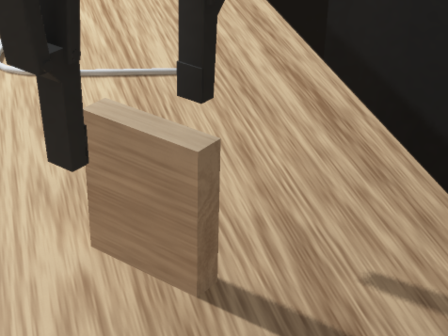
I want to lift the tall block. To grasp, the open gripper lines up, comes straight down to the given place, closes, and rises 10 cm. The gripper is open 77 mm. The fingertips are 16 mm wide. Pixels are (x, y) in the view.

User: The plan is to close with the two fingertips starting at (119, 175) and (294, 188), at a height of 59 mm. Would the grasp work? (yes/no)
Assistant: no
